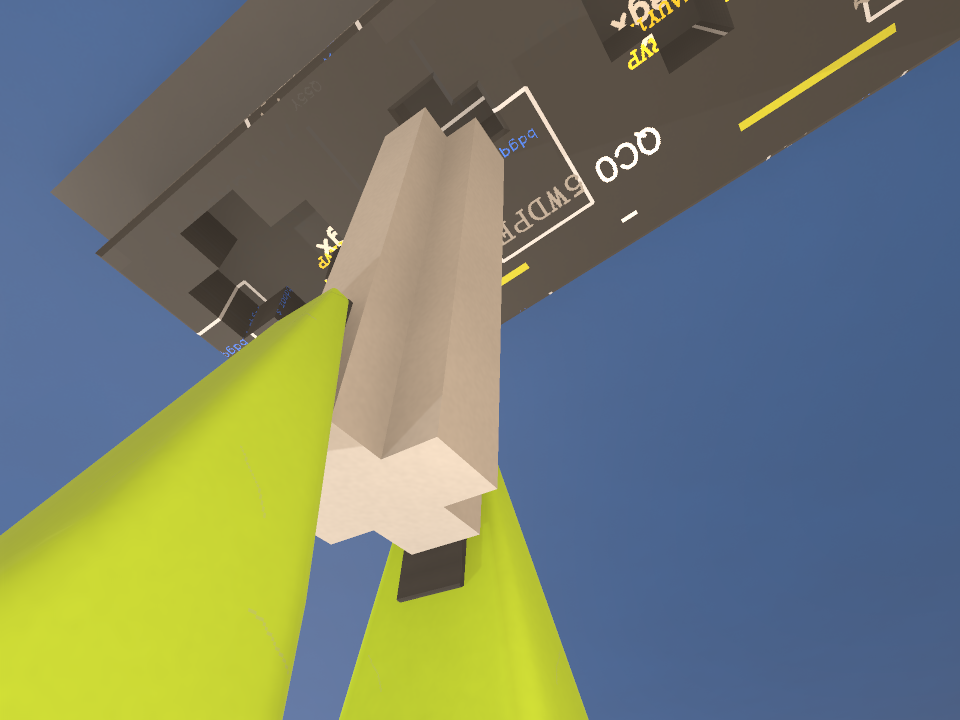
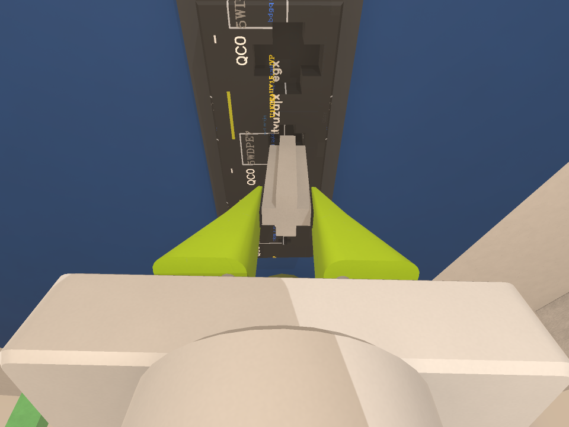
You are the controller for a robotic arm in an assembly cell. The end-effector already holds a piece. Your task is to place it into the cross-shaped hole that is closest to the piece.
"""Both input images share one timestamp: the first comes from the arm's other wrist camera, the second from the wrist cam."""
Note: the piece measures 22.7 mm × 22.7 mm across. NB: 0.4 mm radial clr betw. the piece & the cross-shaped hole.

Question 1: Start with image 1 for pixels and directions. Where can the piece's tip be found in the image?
[441, 170]
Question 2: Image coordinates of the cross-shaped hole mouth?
[446, 142]
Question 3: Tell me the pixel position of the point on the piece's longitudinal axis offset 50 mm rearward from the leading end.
[407, 345]
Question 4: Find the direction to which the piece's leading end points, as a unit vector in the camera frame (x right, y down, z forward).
[0.04, -0.69, 0.72]
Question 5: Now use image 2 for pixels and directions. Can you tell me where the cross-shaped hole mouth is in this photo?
[286, 140]
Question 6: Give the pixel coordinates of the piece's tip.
[287, 152]
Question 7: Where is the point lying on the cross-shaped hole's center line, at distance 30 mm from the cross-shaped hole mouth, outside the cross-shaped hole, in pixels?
[288, 167]
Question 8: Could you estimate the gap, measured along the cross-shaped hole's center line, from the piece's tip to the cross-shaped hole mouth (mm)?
16 mm
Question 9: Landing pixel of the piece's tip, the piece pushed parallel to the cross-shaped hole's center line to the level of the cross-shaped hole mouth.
[286, 138]
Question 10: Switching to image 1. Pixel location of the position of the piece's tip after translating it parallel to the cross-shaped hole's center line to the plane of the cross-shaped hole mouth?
[439, 147]
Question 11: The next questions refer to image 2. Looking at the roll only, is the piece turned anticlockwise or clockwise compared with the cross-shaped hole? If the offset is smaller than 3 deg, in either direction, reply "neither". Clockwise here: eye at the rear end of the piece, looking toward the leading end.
neither
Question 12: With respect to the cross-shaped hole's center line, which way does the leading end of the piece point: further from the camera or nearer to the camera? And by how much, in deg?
Further, 11 deg
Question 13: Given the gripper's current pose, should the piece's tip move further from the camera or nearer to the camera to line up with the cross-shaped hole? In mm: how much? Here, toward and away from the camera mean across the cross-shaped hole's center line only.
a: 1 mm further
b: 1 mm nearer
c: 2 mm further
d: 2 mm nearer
c
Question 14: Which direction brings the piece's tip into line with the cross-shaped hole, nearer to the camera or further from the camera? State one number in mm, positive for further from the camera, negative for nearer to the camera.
2
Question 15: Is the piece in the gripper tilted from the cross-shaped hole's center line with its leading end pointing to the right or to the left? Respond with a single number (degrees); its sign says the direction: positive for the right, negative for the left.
2
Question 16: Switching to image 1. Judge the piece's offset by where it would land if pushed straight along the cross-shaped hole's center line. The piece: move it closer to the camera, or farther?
Closer
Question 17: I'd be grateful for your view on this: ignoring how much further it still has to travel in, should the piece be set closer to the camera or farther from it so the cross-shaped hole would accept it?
closer
